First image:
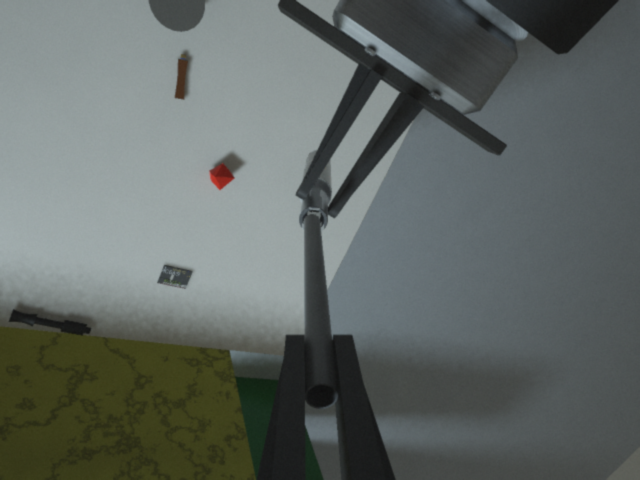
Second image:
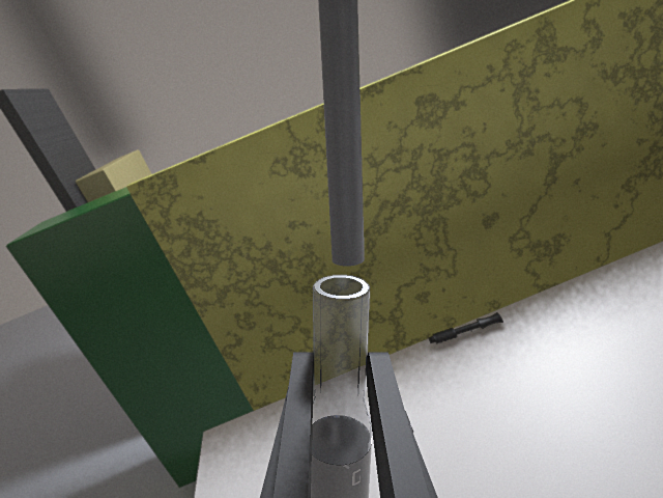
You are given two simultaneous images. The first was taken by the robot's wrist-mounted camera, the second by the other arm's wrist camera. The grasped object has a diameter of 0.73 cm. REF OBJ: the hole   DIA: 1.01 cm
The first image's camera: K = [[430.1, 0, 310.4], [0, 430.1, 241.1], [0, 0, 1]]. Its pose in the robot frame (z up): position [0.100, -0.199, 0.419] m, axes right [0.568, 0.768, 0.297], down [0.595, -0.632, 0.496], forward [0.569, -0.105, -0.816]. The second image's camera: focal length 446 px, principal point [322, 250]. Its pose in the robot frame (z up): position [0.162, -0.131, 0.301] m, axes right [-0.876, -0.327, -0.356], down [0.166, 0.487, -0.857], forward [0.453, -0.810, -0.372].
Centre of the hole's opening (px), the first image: [313, 220]
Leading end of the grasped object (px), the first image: [311, 221]
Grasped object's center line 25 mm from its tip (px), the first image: [313, 245]
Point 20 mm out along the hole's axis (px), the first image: [312, 236]
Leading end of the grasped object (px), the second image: [348, 259]
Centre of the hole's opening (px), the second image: [341, 286]
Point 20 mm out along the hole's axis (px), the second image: [343, 203]
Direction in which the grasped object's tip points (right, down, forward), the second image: [0.06, 0.93, 0.35]
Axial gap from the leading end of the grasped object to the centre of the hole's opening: 7.3 mm
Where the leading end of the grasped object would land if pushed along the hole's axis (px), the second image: [347, 288]
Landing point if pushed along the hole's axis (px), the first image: [312, 216]
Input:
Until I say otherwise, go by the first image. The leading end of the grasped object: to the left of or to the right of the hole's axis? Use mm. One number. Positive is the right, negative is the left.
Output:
-0.6
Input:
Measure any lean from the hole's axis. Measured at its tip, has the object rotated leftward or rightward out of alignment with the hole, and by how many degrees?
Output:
Leftward, 3°
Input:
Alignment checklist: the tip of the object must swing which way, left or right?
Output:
right
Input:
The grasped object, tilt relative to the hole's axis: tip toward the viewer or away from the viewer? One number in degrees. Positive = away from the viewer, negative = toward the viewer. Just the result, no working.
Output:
-2
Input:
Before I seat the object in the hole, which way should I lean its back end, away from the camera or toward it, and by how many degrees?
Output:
Toward the camera, by 2 degrees.
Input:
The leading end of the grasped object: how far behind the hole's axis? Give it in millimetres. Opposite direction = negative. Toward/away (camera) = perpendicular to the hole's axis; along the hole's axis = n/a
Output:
-1.9
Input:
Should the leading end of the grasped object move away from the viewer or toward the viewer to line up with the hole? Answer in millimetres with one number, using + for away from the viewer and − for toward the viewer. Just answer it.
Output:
1.9
